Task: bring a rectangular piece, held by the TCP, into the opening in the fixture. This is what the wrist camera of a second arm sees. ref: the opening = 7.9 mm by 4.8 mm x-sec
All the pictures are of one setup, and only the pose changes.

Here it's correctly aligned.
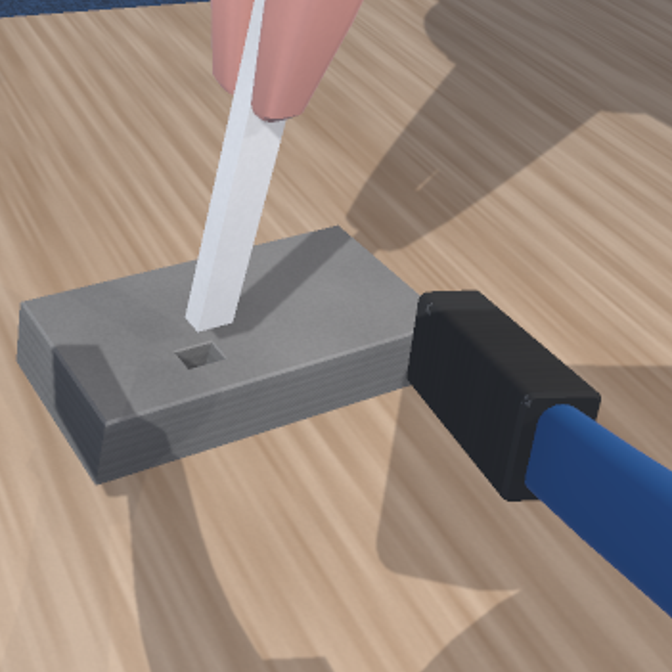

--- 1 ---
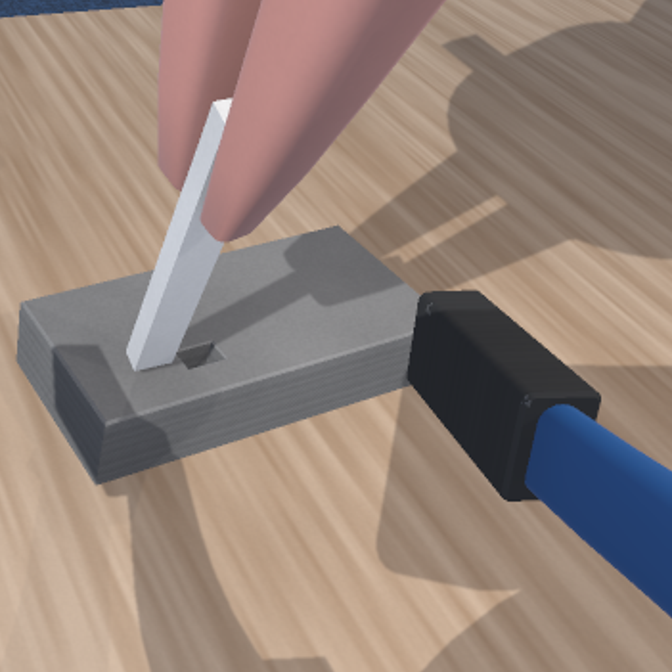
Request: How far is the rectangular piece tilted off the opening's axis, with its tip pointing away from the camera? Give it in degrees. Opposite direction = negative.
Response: +15

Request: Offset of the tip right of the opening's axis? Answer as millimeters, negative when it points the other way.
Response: -9.0

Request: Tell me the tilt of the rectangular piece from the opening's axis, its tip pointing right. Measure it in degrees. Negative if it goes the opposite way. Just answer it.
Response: -6

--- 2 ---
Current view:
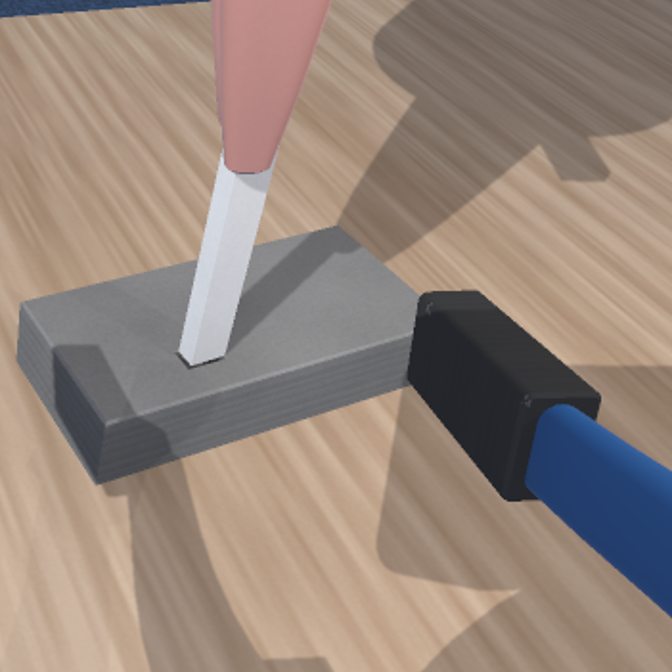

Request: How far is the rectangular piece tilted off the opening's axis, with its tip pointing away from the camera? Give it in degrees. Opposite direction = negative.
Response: 0

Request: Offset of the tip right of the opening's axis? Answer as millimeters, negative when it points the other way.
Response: +0.2

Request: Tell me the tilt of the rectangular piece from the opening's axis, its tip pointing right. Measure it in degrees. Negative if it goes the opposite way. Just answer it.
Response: 0

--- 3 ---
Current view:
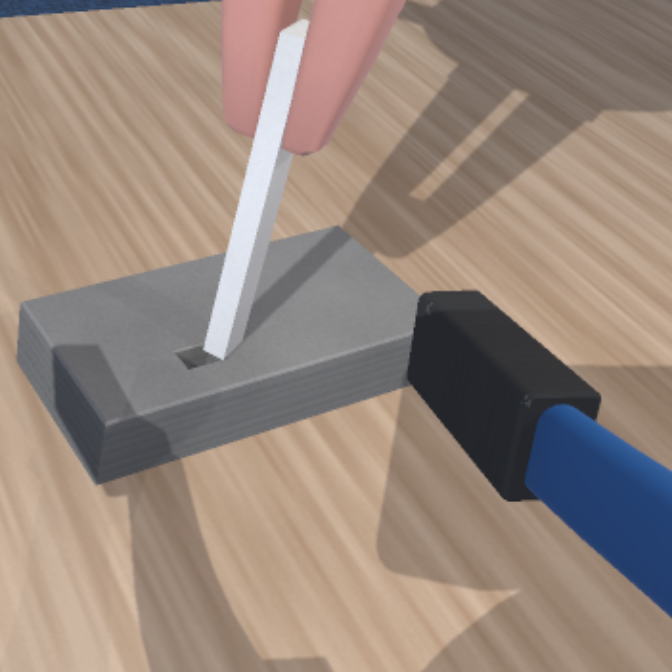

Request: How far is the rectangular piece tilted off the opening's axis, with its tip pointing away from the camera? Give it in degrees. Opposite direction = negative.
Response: -2

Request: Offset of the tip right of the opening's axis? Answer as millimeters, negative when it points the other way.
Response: +3.6

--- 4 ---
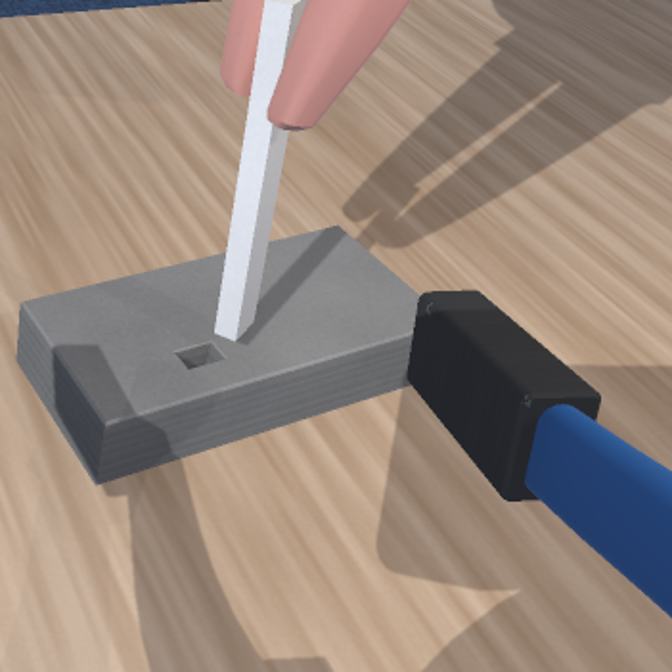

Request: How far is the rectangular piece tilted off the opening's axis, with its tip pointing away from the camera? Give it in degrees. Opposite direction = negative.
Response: -2

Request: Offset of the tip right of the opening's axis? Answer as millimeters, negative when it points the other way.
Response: +4.7

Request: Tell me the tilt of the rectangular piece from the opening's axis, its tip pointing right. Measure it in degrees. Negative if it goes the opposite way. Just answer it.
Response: +4

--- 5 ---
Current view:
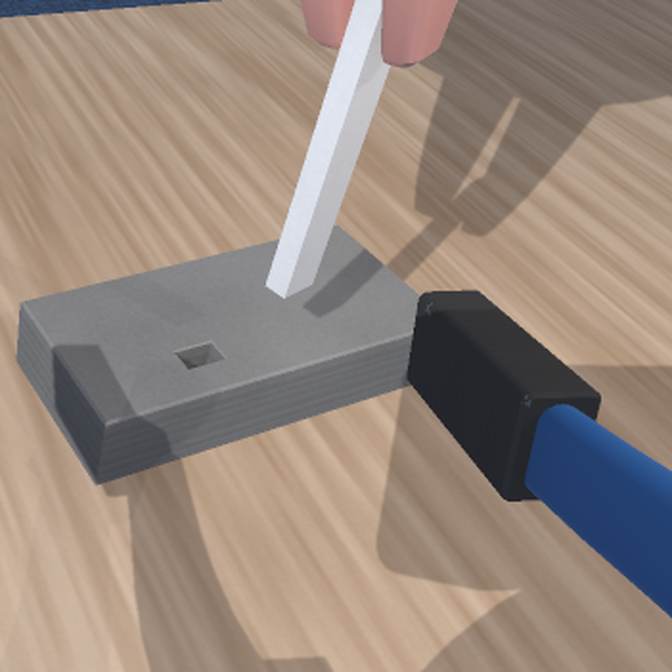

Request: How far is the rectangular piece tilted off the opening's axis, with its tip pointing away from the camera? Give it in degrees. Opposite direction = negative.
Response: -1

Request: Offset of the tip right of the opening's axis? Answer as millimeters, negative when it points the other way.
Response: +11.7

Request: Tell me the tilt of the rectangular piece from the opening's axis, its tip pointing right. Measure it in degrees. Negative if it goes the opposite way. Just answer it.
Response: -1

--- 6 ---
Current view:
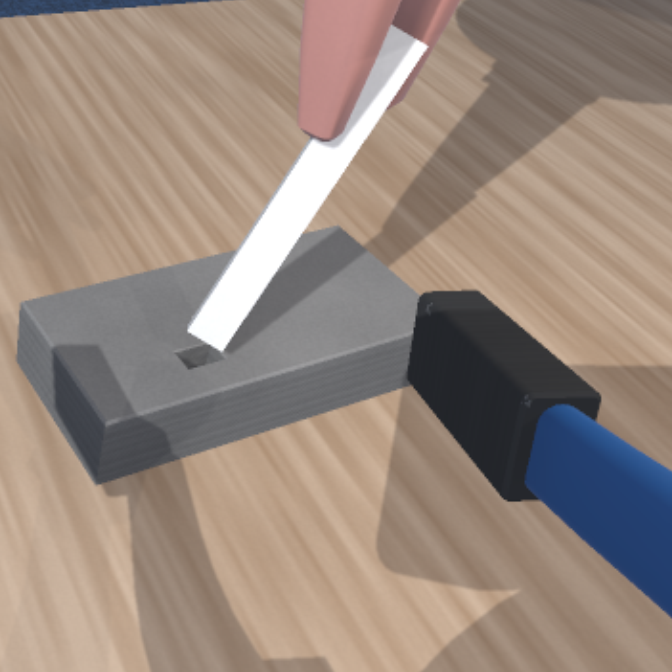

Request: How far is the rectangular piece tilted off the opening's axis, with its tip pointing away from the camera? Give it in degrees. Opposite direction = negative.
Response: -28

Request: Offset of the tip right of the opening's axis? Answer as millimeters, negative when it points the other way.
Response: 0.0

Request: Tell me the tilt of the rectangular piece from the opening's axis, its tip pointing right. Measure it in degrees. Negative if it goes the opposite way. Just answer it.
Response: -19

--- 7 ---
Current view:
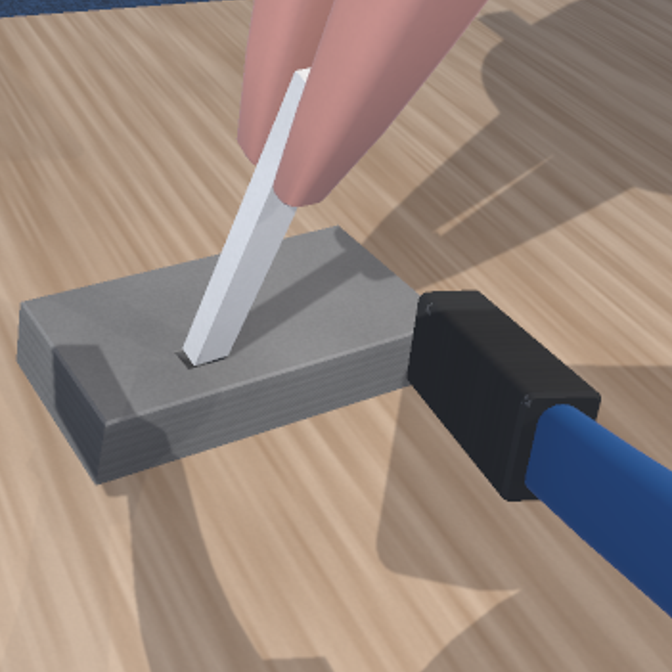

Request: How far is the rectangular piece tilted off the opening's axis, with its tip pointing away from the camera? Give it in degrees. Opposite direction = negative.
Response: +8

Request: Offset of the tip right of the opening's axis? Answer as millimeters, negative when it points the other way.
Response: +0.7

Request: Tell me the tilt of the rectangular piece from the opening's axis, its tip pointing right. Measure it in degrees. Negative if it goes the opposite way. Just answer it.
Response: -6
